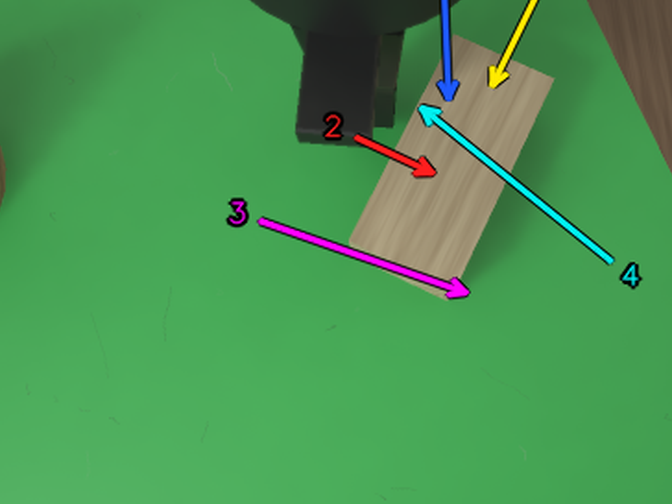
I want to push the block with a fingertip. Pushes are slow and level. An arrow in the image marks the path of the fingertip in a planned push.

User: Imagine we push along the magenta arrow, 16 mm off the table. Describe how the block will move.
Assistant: It slides, and turns counterclockwise by about 45° (seen from above).
